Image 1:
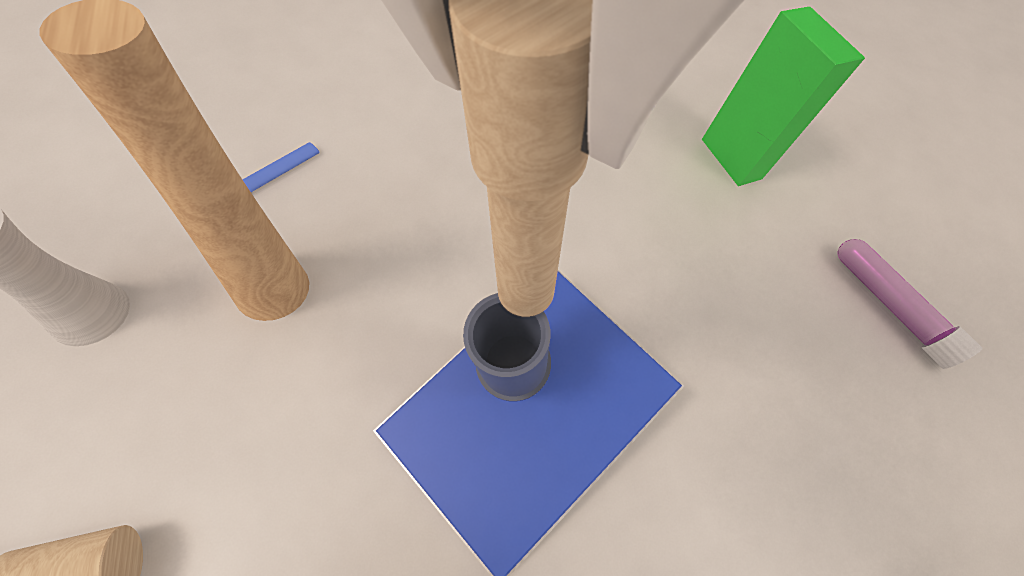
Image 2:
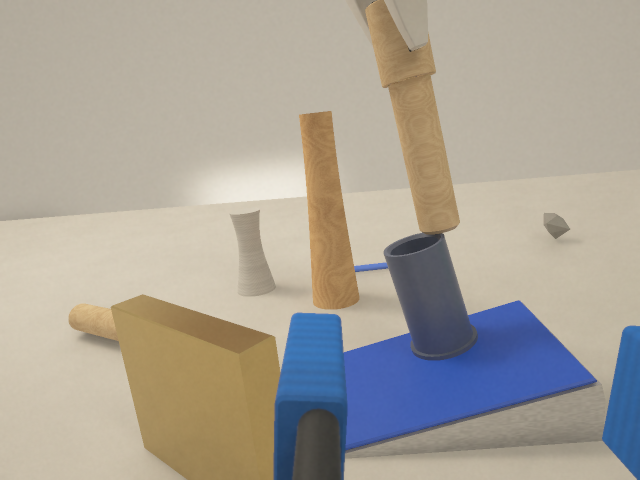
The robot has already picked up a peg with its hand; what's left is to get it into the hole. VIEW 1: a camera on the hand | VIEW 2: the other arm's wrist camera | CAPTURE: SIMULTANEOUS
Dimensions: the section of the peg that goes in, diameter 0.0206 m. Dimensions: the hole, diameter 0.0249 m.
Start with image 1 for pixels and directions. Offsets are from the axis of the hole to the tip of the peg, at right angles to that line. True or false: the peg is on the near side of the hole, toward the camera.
False
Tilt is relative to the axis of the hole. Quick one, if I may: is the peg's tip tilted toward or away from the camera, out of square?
Toward
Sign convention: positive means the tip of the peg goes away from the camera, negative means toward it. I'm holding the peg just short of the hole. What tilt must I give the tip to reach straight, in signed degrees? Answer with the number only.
5.0
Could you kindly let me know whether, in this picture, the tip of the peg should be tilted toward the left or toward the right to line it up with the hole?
The tip should be tilted toward the right.
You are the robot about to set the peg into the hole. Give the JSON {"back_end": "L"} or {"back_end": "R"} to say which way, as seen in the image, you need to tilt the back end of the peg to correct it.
{"back_end": "L"}
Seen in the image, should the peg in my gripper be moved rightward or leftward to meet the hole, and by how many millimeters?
Leftward, 9 mm
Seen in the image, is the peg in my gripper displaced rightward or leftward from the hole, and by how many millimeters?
Rightward, 9 mm
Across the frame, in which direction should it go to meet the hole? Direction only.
left
